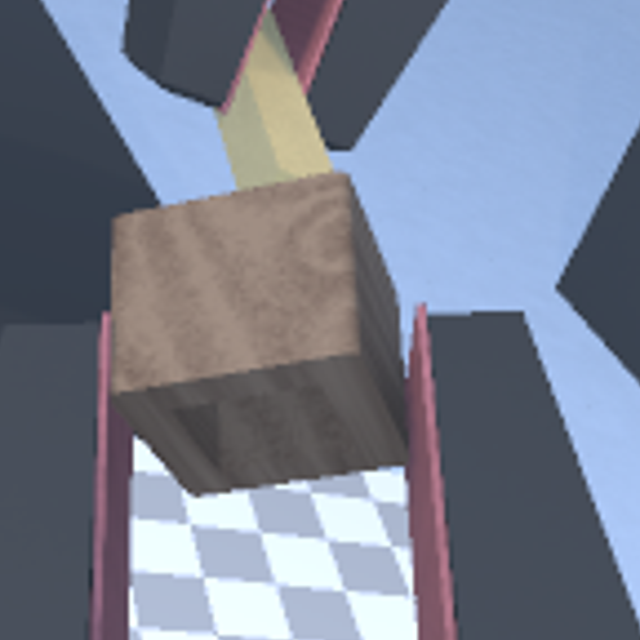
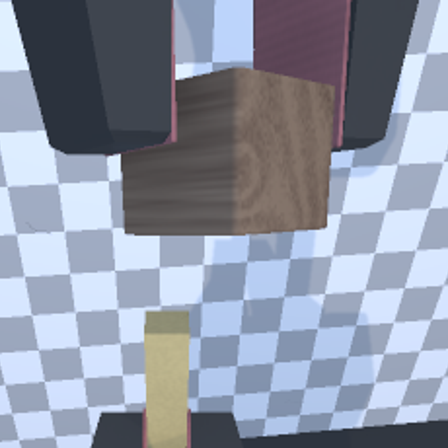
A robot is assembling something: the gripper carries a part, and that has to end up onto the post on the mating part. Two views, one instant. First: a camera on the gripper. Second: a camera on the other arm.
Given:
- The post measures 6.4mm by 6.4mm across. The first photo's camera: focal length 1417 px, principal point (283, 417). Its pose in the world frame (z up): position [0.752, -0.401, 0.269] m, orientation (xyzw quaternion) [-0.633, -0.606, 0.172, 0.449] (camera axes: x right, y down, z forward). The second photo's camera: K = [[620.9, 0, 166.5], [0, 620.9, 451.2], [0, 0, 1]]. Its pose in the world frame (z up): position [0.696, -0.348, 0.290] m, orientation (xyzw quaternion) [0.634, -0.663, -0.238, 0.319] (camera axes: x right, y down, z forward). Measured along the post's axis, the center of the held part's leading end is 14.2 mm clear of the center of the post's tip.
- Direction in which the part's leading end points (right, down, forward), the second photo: [0.03, 0.93, 0.36]
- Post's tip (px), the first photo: (295, 208)

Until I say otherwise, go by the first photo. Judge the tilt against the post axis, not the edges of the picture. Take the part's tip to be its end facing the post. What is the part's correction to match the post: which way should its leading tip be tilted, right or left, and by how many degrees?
Left, 13 degrees

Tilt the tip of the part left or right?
Left

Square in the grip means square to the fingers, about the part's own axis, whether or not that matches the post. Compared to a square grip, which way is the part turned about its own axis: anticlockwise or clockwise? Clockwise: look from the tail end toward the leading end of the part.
Anticlockwise
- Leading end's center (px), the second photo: (225, 232)
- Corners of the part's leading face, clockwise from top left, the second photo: (121, 235), (217, 229), (329, 228), (236, 236)
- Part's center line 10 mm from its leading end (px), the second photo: (225, 142)
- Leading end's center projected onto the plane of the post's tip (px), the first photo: (233, 163)
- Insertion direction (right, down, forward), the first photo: [-0.18, -0.66, 0.73]
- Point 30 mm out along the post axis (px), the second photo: (166, 83)
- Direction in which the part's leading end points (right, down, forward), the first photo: [-0.03, -0.88, 0.47]
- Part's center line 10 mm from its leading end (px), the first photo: (265, 367)

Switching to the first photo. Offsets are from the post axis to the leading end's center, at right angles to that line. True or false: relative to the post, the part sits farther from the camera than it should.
False
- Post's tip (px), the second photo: (166, 321)
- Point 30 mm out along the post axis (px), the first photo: (372, 433)
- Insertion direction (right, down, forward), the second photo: [0.00, 0.73, 0.68]
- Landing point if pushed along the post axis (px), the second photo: (218, 330)

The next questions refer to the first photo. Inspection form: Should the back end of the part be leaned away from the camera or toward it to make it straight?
The back end should be leaned 18° toward the camera.

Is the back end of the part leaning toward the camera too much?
No
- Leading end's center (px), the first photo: (262, 257)

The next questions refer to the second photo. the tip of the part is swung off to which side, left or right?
right
